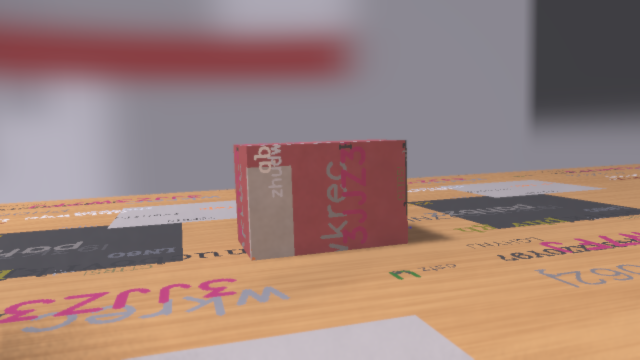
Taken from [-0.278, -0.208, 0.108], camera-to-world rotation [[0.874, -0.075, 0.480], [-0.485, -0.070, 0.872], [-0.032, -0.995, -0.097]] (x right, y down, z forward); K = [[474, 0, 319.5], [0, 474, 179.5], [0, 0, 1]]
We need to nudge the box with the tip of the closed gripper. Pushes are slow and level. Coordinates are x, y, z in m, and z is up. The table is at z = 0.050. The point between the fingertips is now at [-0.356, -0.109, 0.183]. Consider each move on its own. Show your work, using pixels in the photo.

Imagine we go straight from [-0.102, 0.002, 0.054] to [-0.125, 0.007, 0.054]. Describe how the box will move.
Center of mass: [318, 192]
Path: [413, 225] to [375, 228]
The line of the push goes through the center of mass.
That leaves almost no lever to turn it.
Answer: It slides along with almost no turn.

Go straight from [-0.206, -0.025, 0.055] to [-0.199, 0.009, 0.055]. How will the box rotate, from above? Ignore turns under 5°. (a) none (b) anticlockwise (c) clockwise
Center of mass: [318, 192]
Path: [262, 262] to [249, 244]
Looking along the push, its line passes 0.040 m left of the center of mass.
Pushing on the left turns it clockwise.
Answer: c
